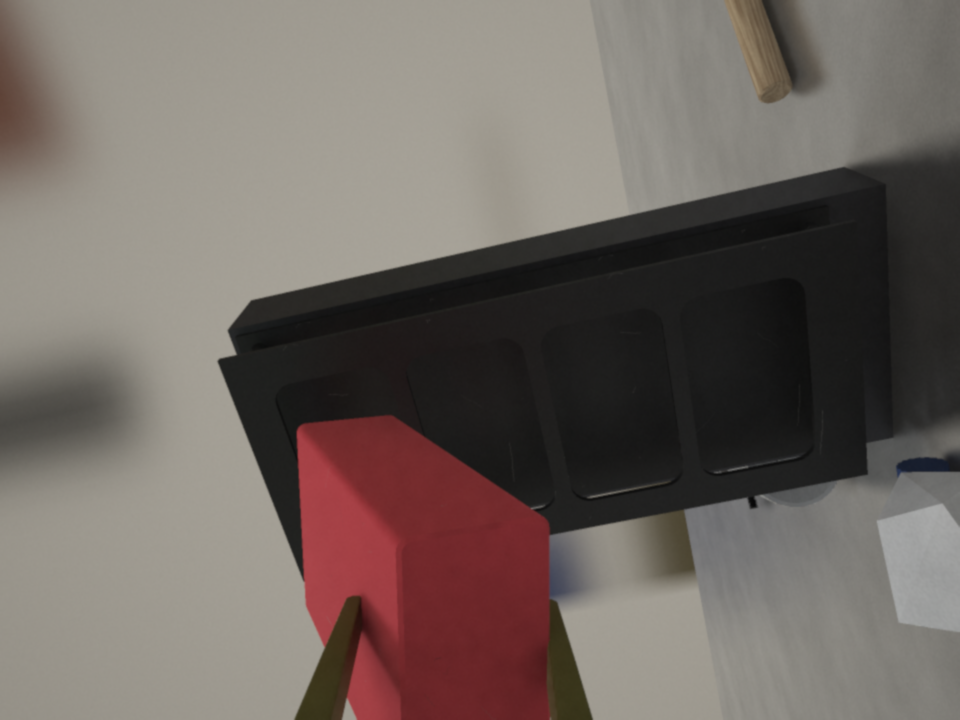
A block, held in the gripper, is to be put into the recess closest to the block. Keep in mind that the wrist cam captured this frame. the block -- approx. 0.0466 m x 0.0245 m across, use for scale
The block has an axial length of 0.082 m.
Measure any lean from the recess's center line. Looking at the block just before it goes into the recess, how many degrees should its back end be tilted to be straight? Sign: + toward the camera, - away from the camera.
-20.9°

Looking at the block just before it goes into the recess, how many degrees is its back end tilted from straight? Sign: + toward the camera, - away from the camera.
+20.9°

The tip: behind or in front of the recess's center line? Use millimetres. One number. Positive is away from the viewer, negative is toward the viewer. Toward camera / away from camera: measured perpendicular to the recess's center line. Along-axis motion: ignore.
-0.9

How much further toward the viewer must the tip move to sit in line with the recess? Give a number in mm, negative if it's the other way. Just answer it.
-0.9

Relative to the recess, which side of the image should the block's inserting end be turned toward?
Right

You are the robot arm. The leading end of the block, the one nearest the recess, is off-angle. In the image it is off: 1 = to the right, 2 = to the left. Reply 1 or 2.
2

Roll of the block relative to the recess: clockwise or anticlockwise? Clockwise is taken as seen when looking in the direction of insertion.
clockwise
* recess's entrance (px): x=355, y=462
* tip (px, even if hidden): x=351, y=512
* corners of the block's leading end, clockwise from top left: x=299, y=426, x=393, y=416, x=399, y=591, x=308, y=608
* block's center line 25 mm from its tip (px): x=378, y=546
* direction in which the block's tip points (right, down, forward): [-0.38, -0.13, 0.92]

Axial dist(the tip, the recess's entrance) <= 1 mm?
no
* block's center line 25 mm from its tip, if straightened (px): x=334, y=577
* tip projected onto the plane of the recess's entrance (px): x=363, y=461
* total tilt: 26.9°
